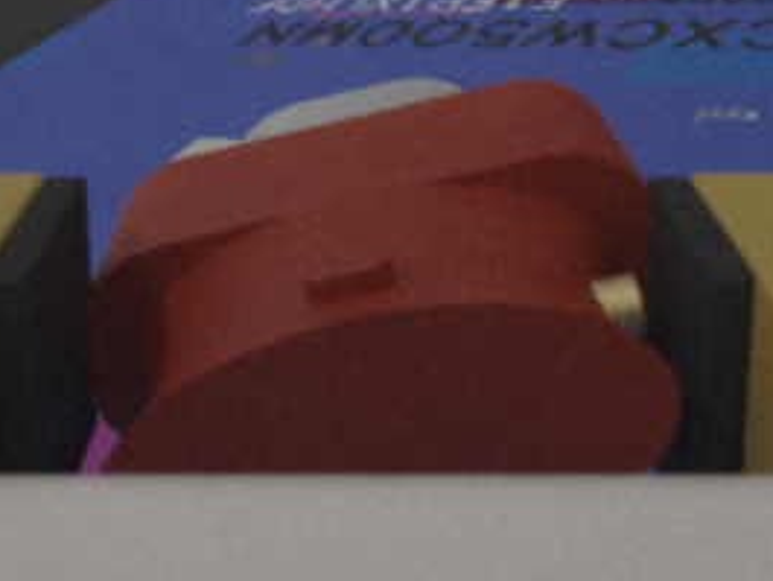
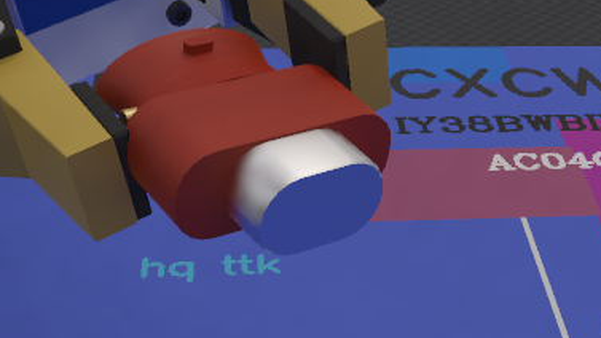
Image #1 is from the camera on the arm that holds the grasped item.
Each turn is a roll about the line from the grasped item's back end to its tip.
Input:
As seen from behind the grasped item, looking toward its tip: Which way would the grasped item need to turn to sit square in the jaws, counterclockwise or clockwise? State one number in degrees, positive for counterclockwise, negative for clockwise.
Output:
-13
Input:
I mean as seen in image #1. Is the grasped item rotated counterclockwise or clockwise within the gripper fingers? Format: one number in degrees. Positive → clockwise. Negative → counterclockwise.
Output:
-13
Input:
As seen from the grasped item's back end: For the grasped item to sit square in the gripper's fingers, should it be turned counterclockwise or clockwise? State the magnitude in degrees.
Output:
13° clockwise
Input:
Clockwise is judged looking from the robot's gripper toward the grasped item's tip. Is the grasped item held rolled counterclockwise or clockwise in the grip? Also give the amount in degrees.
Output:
13° counterclockwise
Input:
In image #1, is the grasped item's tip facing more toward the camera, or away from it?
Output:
away
